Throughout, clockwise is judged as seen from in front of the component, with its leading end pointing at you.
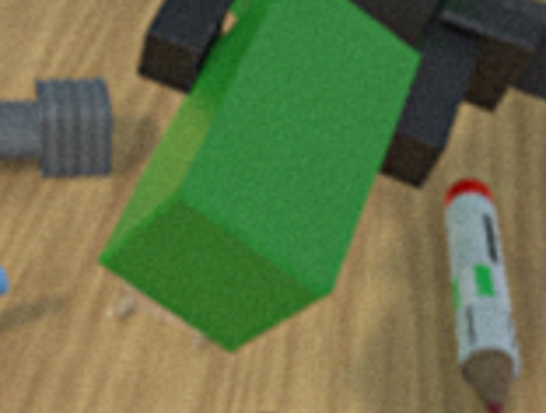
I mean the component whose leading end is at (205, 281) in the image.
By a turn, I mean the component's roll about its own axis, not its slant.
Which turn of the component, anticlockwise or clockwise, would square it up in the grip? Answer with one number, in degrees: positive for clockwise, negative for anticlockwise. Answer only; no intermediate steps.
-20
